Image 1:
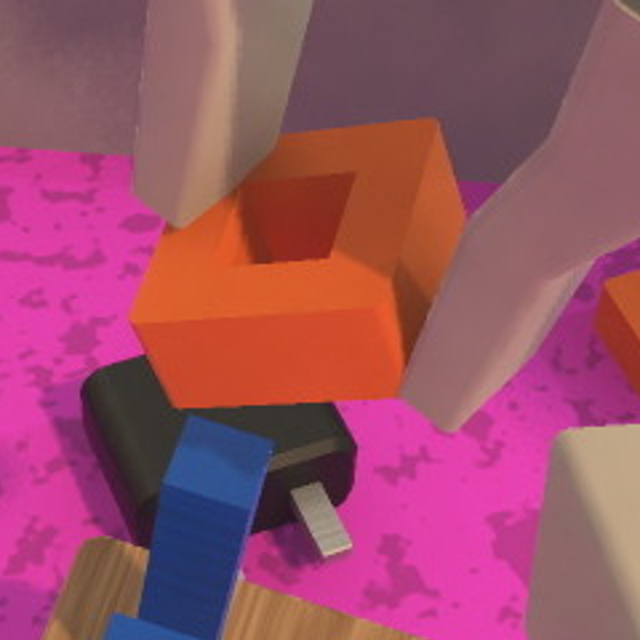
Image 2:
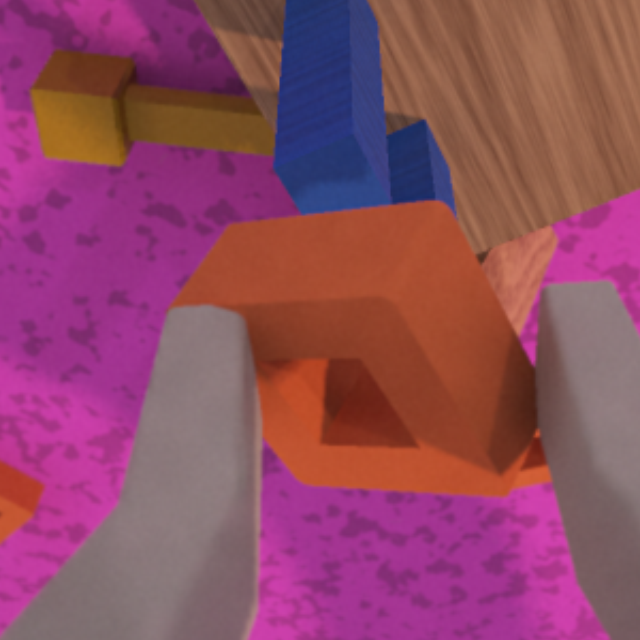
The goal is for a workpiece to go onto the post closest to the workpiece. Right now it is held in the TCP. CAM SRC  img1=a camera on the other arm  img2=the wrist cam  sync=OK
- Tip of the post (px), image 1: (219, 461)
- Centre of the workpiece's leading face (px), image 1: (320, 310)
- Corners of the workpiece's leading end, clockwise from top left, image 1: (234, 232), (468, 211), (418, 399), (169, 411)
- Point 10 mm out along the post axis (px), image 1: (230, 412)
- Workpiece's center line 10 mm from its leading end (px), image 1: (292, 241)
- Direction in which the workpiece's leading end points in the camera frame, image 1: [0.33, 0.59, 0.73]
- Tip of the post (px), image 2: (333, 186)
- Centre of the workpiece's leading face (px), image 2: (390, 313)
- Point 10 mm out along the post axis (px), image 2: (333, 229)
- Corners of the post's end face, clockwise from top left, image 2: (273, 168), (353, 133), (391, 204), (314, 236)
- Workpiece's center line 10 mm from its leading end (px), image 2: (351, 382)
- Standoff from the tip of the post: 0.031 m
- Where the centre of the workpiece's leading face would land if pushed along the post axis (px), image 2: (380, 163)
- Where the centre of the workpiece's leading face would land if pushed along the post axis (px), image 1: (273, 476)
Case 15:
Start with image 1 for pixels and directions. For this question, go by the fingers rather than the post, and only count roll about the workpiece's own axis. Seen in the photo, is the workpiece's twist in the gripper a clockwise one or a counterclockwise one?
It's a counterclockwise twist.
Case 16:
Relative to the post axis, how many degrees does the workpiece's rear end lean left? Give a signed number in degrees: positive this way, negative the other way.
28
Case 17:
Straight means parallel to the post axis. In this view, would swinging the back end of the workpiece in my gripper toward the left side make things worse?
Yes
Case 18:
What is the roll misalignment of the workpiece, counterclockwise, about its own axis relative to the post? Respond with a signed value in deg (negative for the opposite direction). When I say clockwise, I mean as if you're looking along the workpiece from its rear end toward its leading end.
1
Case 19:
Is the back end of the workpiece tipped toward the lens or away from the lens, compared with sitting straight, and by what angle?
Away from the lens, 3°
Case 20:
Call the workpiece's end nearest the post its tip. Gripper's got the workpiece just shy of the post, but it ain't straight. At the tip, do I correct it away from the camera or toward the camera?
Away
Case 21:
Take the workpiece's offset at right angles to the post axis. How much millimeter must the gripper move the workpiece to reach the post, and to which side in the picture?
7 mm to the left
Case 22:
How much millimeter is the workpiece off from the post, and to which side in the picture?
7 mm to the right
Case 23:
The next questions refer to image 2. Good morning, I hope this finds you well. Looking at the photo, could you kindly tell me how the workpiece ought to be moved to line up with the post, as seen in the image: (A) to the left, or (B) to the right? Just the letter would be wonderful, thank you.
A
